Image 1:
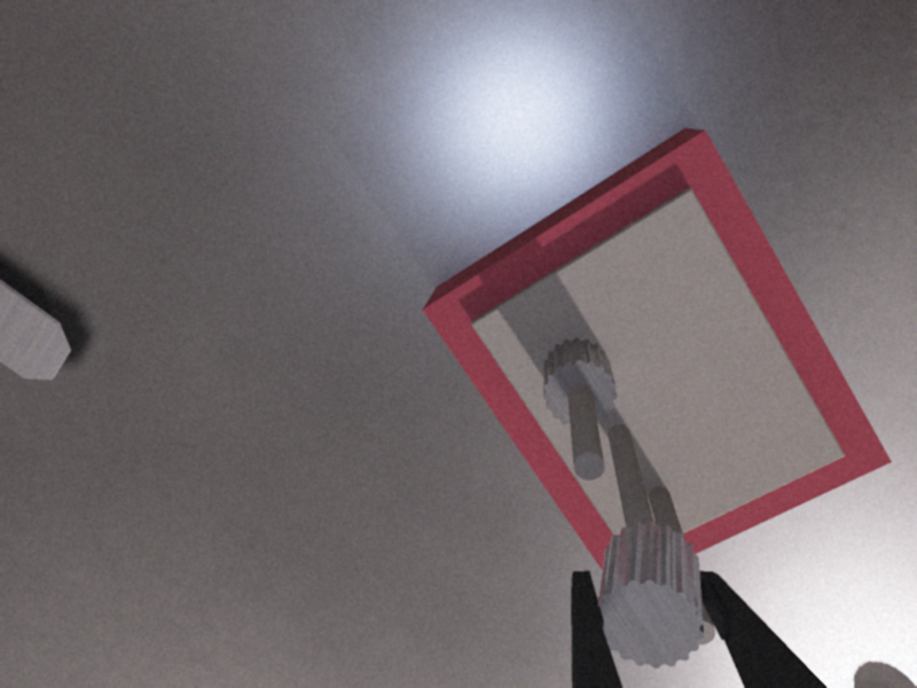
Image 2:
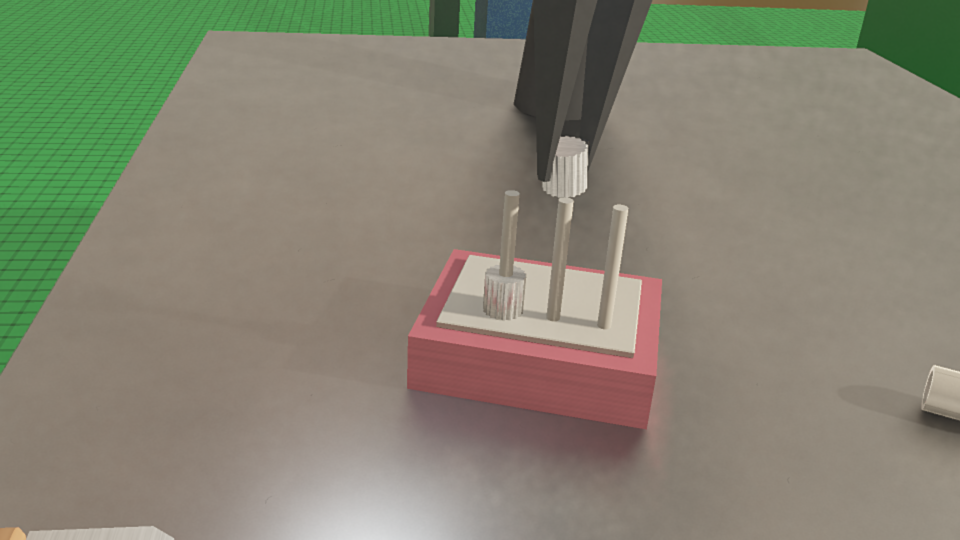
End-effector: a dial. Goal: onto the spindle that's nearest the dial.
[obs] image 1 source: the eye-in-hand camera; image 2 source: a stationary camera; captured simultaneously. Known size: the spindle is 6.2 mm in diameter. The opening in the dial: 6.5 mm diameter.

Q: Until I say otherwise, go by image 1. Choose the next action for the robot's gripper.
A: Swing the dial's rear end 9° to the right, pivoting on its leading end. Move the dial 1.5 mm away from the viewer. Then slide it straight on.
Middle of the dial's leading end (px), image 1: (651, 562)
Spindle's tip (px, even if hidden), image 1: (646, 552)
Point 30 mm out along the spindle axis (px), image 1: (670, 655)
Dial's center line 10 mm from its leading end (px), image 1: (650, 593)
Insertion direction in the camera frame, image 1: [0.11, -0.30, 0.95]
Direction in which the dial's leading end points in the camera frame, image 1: [0.27, -0.30, 0.91]
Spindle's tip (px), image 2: (566, 200)
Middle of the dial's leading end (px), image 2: (564, 186)
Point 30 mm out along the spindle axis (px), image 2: (573, 132)
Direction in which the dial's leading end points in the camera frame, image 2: [0.05, 0.82, 0.57]
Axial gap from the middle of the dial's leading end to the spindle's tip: 5.7 mm
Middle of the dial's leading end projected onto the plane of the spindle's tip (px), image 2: (563, 199)
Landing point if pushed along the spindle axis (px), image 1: (647, 546)
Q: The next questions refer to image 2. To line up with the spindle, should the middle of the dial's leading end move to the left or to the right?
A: Right
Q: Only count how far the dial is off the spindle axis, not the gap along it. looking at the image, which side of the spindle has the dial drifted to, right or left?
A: left
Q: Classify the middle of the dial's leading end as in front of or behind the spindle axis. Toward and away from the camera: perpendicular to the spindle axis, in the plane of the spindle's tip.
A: Behind
